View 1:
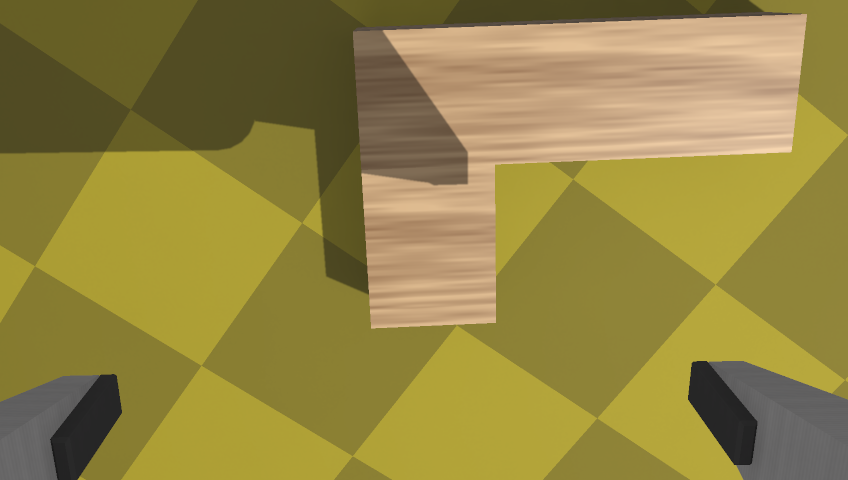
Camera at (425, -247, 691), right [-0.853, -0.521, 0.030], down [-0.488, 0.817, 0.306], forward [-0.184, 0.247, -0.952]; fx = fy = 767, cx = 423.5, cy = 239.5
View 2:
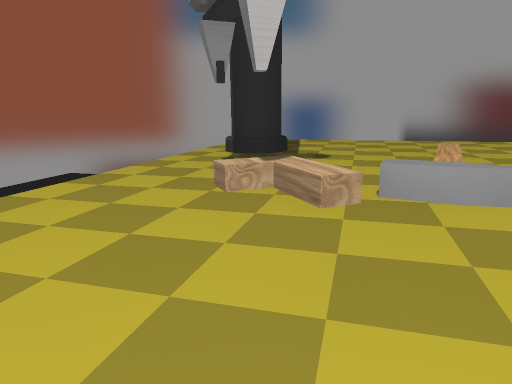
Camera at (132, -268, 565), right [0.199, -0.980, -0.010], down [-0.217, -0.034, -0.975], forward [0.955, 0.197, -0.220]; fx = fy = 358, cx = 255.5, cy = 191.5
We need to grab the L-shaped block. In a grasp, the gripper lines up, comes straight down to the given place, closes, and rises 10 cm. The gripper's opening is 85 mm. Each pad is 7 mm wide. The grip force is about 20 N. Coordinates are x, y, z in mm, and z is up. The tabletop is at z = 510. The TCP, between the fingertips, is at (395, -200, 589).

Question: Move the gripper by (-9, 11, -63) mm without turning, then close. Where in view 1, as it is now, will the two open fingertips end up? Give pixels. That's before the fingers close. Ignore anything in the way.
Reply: (231, 311) and (595, 304)

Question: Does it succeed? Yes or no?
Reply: Yes
